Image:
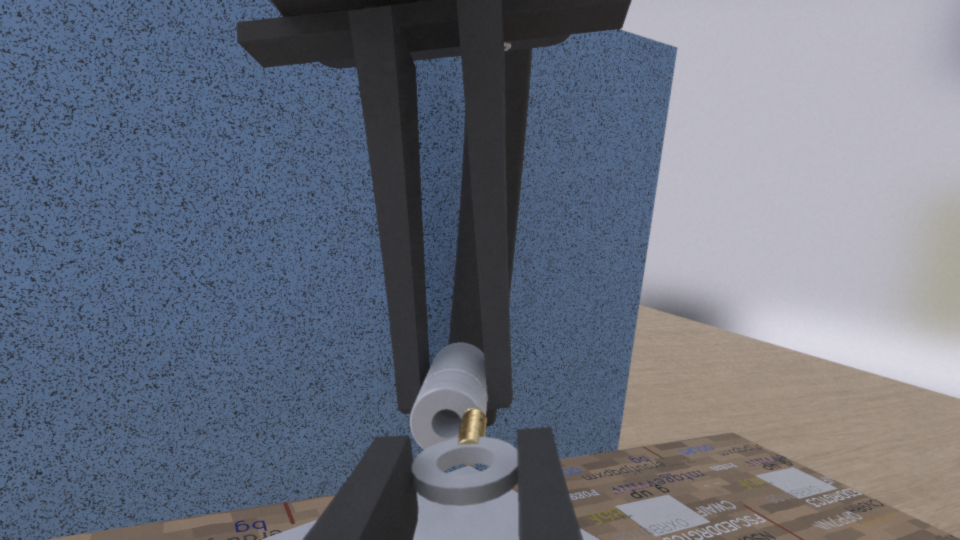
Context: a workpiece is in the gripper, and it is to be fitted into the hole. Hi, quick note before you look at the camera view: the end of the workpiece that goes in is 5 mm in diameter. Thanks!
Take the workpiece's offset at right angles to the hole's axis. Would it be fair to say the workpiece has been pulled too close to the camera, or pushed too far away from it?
pulled
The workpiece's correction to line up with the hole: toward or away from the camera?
Away
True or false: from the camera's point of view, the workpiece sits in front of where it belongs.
True
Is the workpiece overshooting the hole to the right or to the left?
right
